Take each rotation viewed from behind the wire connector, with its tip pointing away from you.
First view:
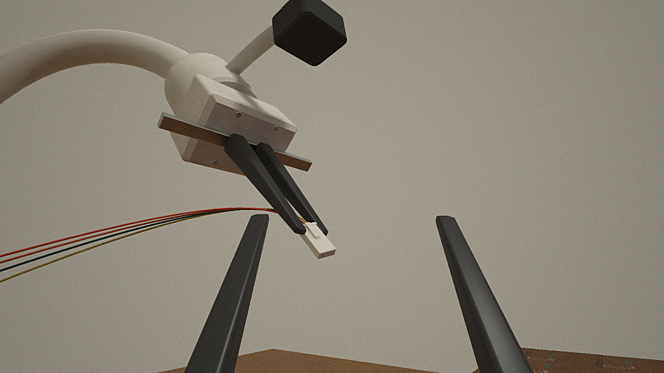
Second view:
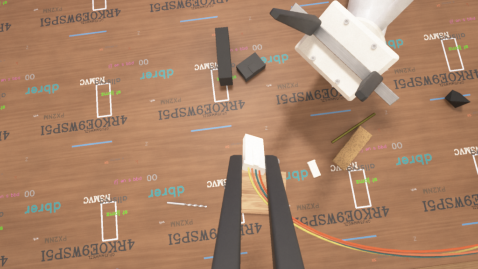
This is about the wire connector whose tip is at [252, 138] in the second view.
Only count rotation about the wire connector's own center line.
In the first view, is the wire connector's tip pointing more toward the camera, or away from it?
Toward

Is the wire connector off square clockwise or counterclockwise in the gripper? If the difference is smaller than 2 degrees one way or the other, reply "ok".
Clockwise
